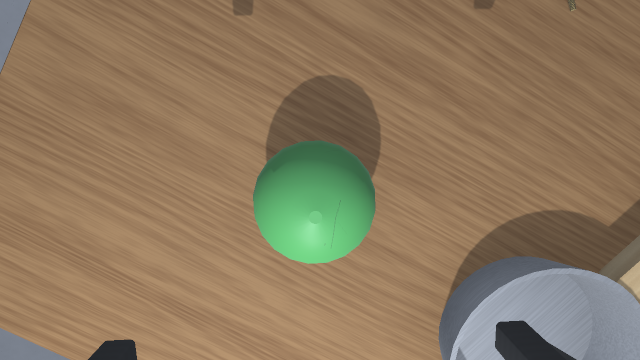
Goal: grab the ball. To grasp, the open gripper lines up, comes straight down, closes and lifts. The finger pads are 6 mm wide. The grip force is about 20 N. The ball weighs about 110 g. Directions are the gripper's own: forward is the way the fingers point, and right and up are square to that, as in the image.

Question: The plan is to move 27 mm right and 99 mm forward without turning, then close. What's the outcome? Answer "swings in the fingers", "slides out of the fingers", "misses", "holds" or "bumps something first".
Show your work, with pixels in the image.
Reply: Open fingertips: (272, 234) and (450, 227)
Their height above the table: 46 mm
Way in: a finger hits the ball at (269, 234).
Answer: bumps something first

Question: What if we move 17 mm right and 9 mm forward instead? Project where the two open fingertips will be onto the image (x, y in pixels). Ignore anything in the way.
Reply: (208, 330) and (534, 315)

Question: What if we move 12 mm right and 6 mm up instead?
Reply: (178, 331) and (538, 314)

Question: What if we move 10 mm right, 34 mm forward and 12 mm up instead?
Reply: (205, 260) and (475, 248)
